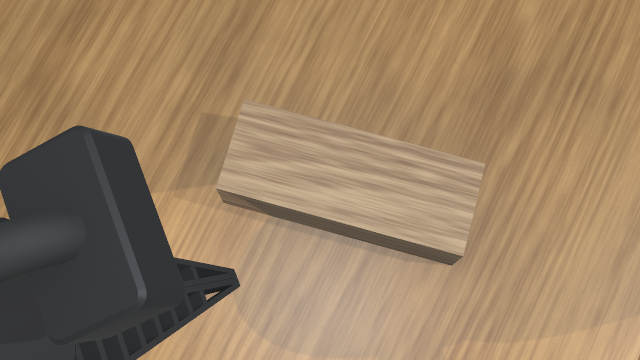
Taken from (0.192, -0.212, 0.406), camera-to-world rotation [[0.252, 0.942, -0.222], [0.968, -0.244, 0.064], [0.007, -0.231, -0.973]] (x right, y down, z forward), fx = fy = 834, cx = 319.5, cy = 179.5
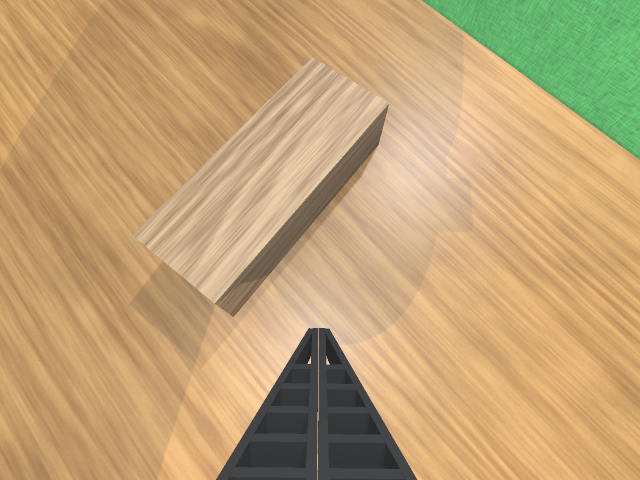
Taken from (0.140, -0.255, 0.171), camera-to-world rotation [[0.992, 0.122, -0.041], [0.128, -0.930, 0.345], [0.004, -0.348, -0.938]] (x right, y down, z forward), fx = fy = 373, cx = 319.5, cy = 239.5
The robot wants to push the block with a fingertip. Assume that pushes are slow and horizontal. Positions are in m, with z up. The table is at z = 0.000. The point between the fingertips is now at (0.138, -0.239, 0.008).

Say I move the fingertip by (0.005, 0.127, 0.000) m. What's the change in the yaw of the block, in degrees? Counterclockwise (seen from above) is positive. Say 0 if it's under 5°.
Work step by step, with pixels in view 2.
The push goes from (318, 338) to (357, 100).
In view 2, it goes mostly up.
The center of mass is at (274, 183). Projected to the push's height, it's at (276, 191).
The push's line passes right of the center of mass.
Pushing up, right of the center of mass, turns it counterclockwise.
Answer: 17
